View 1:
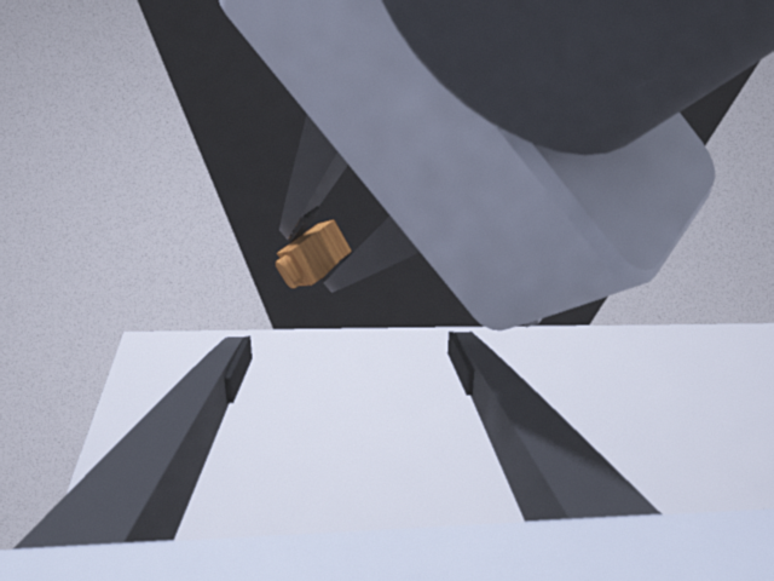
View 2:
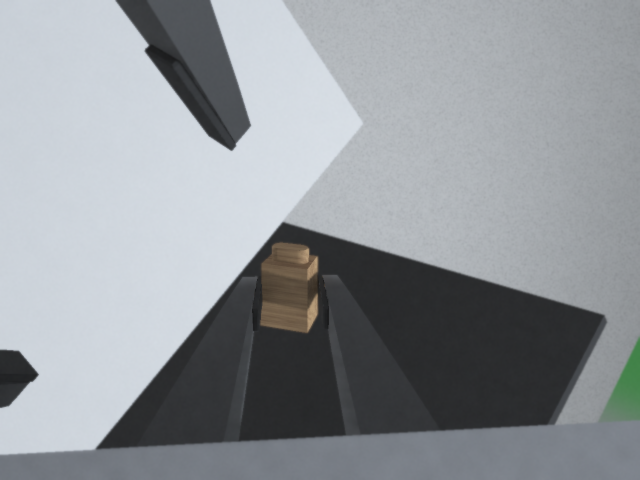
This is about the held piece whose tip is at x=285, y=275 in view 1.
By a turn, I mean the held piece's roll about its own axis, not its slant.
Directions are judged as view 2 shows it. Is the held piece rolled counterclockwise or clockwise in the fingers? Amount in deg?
19 degrees clockwise
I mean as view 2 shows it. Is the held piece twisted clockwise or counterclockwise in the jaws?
clockwise
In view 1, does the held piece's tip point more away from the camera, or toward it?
toward
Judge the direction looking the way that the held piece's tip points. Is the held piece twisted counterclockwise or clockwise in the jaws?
counterclockwise
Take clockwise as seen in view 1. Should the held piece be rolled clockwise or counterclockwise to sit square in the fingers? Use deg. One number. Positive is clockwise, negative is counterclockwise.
-19
